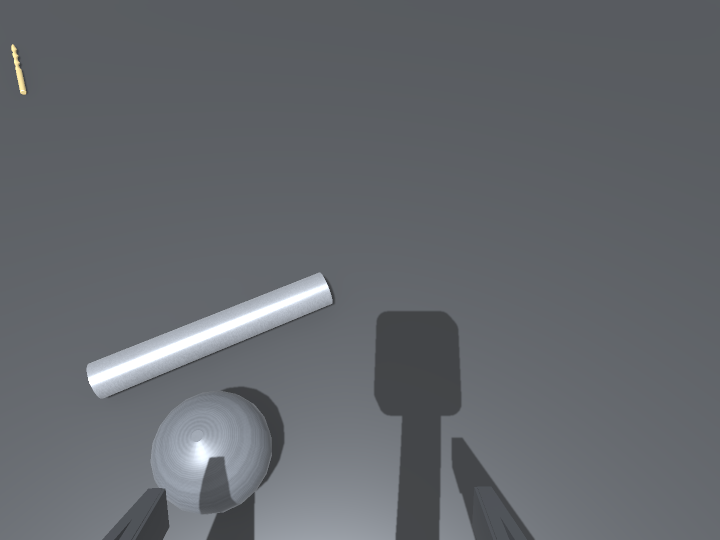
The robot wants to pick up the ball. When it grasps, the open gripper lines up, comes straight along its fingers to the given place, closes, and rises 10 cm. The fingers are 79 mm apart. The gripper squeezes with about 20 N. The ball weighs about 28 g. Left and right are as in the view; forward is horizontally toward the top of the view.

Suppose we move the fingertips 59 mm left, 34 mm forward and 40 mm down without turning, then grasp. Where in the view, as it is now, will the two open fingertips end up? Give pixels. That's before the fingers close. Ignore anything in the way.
(62, 417) and (278, 416)

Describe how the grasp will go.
It slips out of the fingers as they lift.
